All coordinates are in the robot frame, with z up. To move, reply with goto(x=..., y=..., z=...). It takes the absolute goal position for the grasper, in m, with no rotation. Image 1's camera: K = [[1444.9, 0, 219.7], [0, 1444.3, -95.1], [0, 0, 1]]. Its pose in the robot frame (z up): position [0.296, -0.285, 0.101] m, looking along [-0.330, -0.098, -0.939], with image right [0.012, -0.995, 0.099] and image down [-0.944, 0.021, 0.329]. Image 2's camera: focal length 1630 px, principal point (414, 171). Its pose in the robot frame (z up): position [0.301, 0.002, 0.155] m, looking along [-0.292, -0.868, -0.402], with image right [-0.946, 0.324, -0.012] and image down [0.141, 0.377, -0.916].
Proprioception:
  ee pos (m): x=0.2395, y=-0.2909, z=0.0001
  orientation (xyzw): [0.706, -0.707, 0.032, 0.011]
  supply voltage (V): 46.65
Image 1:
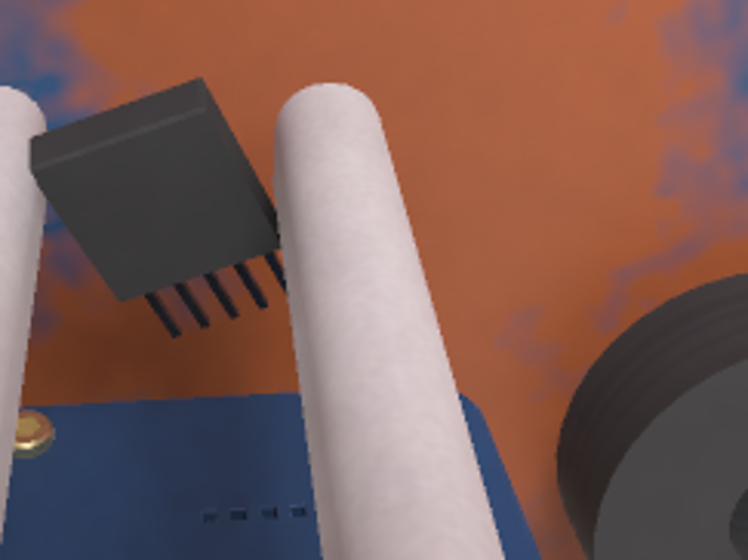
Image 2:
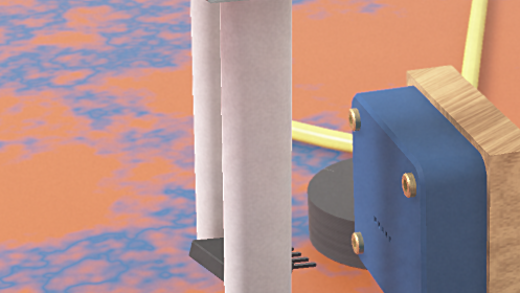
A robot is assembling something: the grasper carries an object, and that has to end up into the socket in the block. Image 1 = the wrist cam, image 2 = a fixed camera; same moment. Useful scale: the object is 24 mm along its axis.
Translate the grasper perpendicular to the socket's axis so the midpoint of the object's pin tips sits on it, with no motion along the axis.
goto(x=0.2395, y=-0.2940, z=0.0012)
